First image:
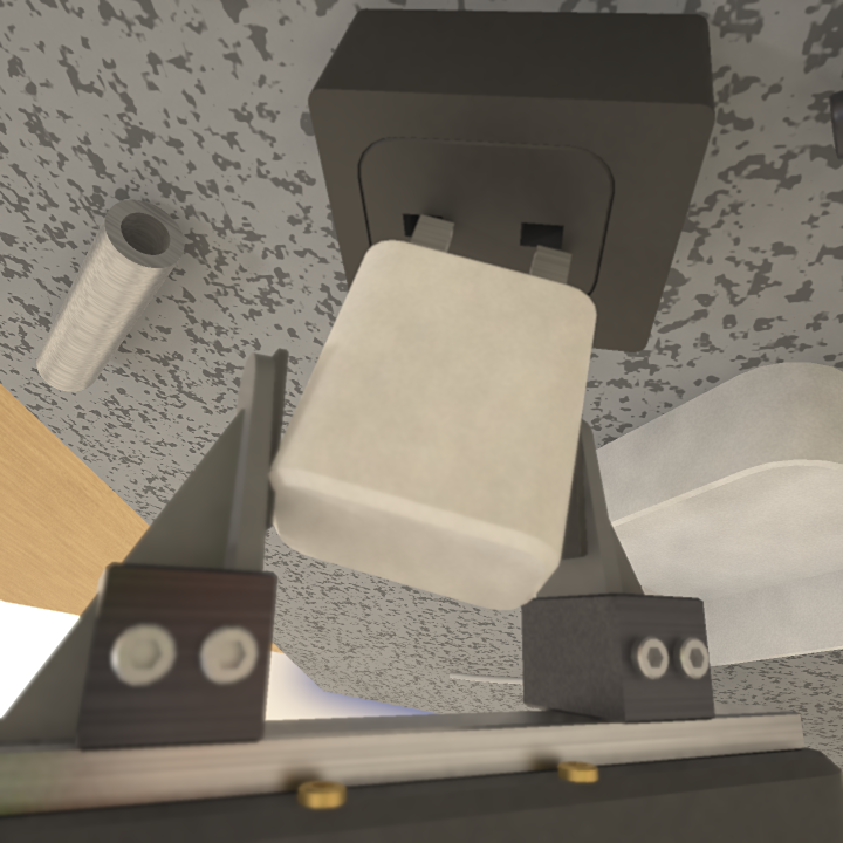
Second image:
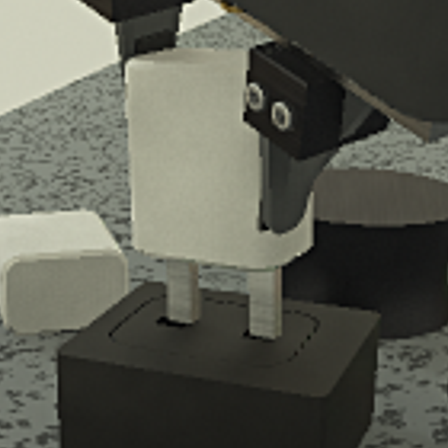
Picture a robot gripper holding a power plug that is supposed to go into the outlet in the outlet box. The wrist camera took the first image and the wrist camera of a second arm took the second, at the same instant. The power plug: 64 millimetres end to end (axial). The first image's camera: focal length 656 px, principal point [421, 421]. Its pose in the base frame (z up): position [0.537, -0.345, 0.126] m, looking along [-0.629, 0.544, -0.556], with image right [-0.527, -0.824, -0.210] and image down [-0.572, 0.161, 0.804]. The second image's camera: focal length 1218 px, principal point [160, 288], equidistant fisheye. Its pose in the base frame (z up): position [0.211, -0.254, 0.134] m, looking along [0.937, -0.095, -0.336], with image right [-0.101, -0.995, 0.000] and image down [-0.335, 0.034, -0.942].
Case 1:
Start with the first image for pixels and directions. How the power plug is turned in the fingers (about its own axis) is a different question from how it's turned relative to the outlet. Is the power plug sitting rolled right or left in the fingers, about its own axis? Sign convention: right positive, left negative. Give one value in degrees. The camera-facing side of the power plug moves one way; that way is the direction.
-21
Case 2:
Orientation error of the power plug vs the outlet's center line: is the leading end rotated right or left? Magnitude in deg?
right, 2 degrees
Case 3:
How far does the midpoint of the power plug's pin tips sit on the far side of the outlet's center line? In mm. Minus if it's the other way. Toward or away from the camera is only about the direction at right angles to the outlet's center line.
1
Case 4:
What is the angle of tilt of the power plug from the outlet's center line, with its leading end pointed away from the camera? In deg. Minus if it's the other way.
0
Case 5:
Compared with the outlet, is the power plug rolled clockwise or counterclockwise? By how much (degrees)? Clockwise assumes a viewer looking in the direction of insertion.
clockwise, 11 degrees
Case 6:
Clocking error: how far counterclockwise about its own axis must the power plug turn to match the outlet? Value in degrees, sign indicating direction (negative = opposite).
11
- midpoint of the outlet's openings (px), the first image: [481, 231]
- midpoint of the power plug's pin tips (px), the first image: [494, 240]
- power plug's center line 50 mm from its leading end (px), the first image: [427, 467]
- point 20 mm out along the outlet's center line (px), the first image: [462, 307]
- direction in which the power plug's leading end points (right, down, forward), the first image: [0.25, -0.80, 0.55]
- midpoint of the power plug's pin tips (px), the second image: [224, 328]
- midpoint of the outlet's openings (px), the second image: [215, 328]
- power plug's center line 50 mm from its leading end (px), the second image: [219, 117]
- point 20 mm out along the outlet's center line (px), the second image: [217, 247]
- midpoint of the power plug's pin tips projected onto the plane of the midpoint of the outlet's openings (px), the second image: [224, 331]
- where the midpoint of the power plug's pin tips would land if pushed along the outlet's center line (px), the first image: [495, 237]
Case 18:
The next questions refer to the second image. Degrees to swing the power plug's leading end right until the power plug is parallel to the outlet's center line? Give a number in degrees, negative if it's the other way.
-2
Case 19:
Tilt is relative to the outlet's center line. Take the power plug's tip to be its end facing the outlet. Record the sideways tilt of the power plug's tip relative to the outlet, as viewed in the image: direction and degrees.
Right, 2°
